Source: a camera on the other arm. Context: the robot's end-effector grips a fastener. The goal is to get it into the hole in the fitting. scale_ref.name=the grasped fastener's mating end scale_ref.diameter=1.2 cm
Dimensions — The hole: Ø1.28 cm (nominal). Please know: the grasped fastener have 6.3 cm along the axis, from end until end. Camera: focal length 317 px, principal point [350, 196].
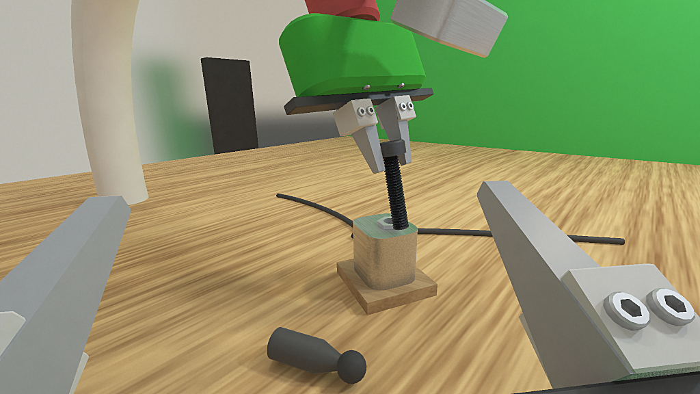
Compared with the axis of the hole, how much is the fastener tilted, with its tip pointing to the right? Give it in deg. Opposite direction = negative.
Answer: 10
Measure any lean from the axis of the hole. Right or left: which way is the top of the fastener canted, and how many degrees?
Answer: Left, 10 degrees
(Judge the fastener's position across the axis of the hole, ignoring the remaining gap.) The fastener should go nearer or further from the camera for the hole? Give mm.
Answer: Further, 19.9 mm.
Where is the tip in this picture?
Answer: [400, 227]
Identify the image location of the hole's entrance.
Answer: [391, 220]
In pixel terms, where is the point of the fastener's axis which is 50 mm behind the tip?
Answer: [390, 159]
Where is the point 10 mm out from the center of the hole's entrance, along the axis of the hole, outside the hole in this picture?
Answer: [391, 209]
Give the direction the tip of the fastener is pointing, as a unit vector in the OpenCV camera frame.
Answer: [0.17, 0.97, 0.19]
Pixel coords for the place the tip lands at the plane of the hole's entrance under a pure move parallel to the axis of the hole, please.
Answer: [400, 231]
